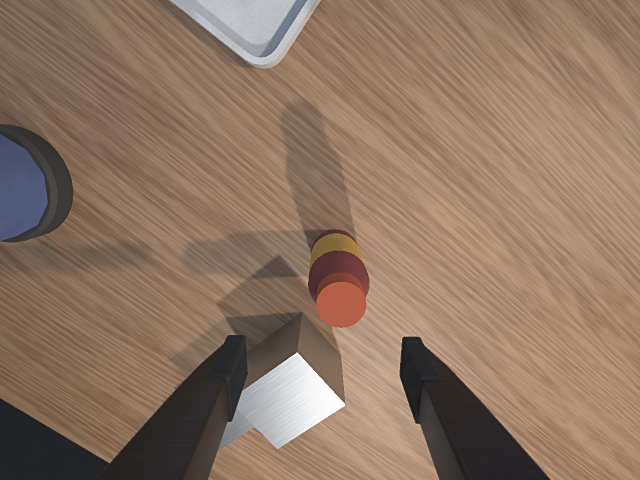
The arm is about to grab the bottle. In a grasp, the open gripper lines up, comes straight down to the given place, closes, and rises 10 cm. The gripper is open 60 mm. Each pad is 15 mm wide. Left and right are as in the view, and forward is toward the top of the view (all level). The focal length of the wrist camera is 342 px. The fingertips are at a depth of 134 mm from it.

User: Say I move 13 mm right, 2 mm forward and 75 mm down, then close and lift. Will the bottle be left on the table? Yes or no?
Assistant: No

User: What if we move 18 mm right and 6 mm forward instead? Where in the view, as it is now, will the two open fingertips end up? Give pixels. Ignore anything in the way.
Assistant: (292, 341) and (448, 342)

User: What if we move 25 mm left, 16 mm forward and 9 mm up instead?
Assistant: (169, 330) and (338, 332)

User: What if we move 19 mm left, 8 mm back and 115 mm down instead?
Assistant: (255, 272) and (337, 273)

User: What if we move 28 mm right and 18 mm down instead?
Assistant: (319, 331) and (455, 332)

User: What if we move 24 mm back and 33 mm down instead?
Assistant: (263, 357) and (382, 359)

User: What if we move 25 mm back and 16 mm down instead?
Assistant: (257, 383) and (389, 385)

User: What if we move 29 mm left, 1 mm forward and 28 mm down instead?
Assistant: (198, 319) and (326, 320)

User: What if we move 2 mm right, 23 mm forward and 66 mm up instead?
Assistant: (178, 453) and (497, 457)
